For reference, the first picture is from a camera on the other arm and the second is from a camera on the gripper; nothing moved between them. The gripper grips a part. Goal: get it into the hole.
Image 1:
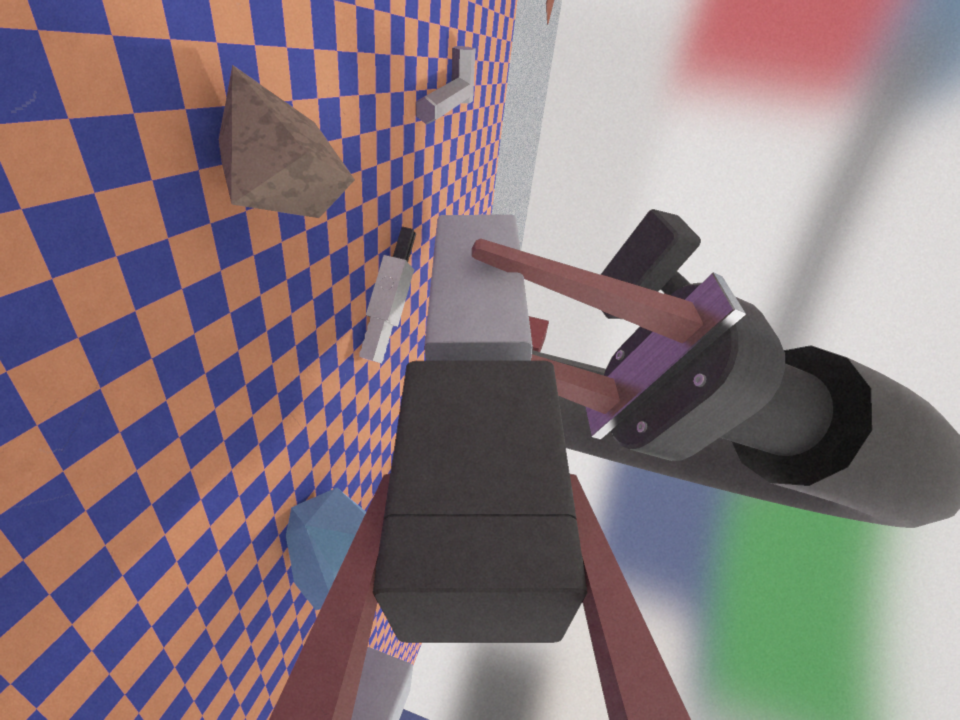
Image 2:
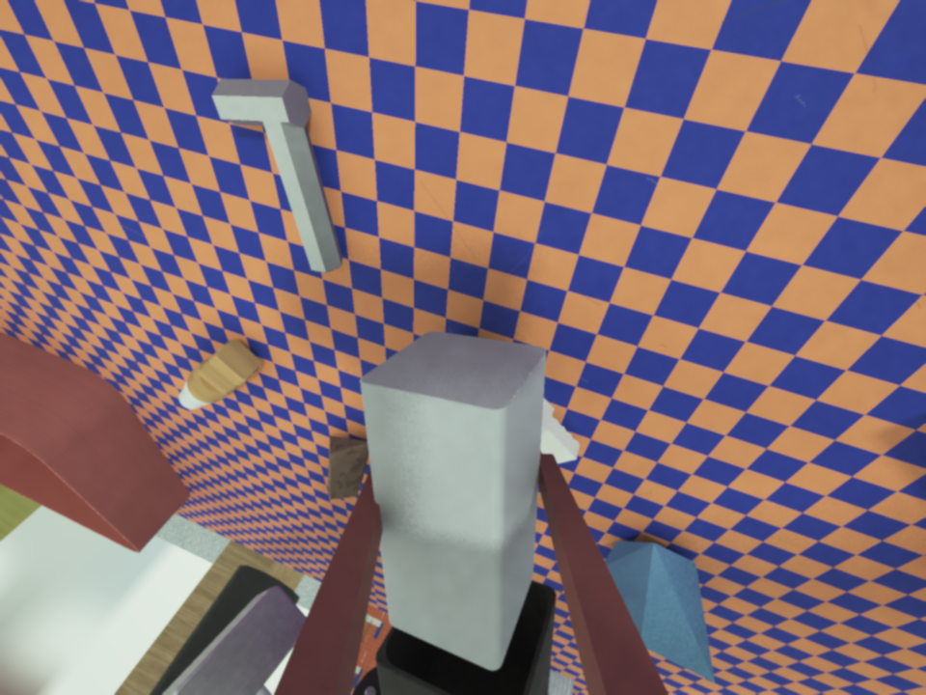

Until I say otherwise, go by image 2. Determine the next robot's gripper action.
It's lined up and straight, so slide it straight in.
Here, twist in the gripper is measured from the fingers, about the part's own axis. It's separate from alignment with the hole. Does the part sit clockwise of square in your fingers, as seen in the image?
Yes
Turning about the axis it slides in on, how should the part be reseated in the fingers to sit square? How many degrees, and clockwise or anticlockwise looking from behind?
25 degrees anticlockwise
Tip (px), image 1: (478,378)
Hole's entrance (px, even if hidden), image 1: (479,405)
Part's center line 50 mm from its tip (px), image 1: (477,283)
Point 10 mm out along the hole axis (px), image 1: (479,381)
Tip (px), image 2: (464,595)
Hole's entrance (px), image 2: (471,621)
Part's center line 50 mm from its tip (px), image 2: (461,451)
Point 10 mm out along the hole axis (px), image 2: (470,598)
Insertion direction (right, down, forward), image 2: [0.02, 0.92, 0.39]
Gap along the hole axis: 9 mm
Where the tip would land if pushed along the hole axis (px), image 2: (465,617)
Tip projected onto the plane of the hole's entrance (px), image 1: (478,401)
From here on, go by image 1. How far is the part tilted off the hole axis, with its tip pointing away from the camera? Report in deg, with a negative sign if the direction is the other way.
0
